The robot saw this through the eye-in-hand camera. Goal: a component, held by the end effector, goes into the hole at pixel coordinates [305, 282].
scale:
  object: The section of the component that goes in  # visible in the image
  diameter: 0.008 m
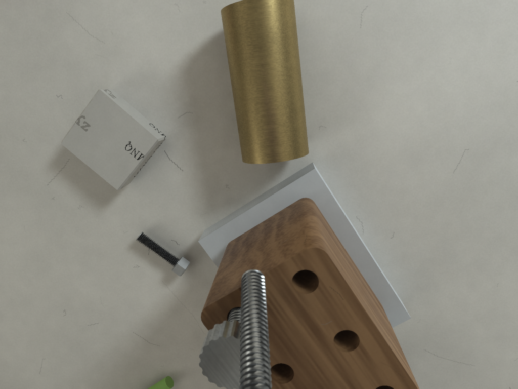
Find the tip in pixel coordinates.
x=253, y=278
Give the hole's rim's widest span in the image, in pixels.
27
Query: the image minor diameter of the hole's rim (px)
24
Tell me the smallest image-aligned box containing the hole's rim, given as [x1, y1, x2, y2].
[291, 269, 318, 293]
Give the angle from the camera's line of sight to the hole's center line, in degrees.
29
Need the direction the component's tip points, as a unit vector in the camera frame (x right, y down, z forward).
[-0.03, -0.45, 0.89]
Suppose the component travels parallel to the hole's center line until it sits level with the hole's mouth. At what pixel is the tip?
x=254, y=272
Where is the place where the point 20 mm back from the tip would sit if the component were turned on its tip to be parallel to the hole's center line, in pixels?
x=247, y=313
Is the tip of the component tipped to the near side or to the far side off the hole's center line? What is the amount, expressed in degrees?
11 degrees to the near side
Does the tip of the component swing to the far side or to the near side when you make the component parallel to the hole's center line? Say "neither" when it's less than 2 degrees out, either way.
Far side
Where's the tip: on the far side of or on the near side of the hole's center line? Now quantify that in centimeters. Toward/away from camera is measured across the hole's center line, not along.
0.27 cm to the near side
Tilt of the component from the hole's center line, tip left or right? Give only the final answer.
Left
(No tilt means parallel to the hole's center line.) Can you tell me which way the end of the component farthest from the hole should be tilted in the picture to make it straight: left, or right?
Left
